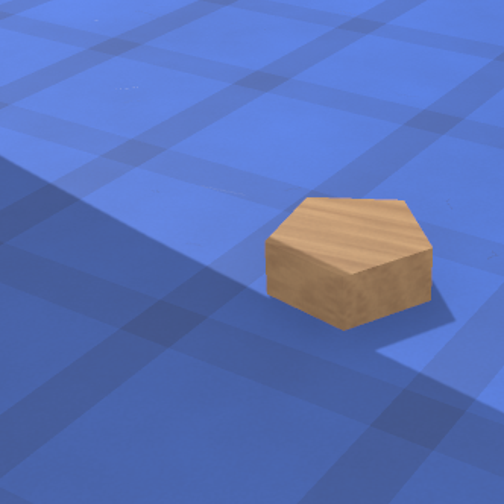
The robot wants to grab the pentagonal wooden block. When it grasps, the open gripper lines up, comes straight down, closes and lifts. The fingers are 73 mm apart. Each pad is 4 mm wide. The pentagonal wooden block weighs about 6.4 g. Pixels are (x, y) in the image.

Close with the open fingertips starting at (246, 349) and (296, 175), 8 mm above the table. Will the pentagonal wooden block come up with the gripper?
No.
